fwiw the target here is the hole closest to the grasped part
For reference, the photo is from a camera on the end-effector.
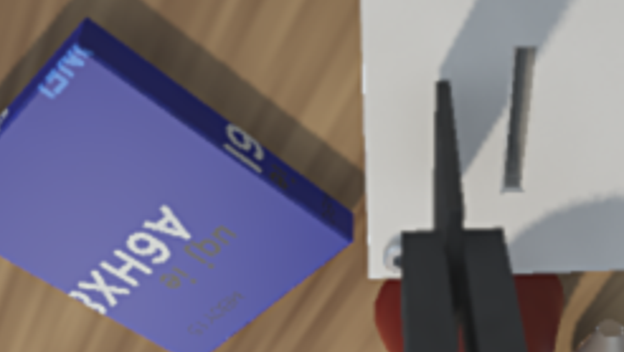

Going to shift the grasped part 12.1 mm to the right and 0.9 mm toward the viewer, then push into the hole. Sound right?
Not yet. Tilt the grasped part's back end 6° away from the viewer, pivoting on its leading end. Then make that move, and slide it straight in.
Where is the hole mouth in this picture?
(519, 123)
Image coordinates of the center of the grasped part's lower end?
(440, 153)
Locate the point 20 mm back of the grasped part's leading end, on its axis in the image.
(447, 232)
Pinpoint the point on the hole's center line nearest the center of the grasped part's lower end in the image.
(521, 132)
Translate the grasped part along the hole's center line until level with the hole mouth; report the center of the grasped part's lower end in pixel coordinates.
(439, 144)
